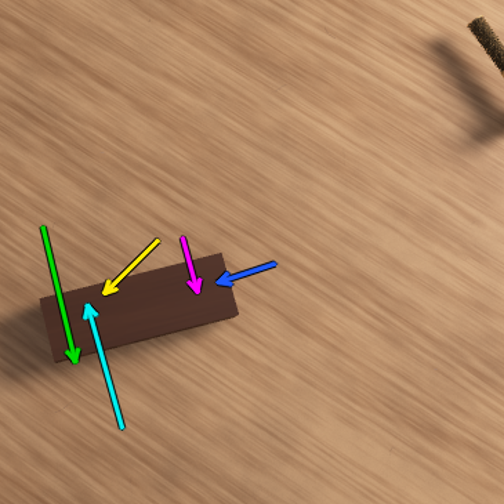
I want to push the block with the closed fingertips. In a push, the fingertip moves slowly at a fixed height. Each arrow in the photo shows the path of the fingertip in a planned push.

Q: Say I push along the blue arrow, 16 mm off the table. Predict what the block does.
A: It slides along with almost no turn.
